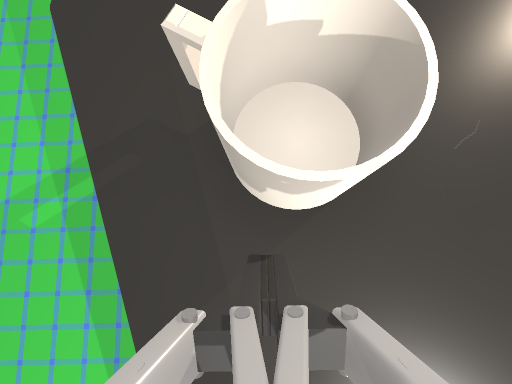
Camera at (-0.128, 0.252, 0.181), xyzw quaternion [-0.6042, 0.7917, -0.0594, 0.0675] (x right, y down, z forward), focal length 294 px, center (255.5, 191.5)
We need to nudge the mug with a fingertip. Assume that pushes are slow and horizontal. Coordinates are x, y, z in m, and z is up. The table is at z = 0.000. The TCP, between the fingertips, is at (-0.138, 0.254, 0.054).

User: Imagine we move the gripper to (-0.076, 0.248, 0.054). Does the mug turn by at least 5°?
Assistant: Yes

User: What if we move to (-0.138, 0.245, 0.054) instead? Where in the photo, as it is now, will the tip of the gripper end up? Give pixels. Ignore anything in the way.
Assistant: (288, 264)
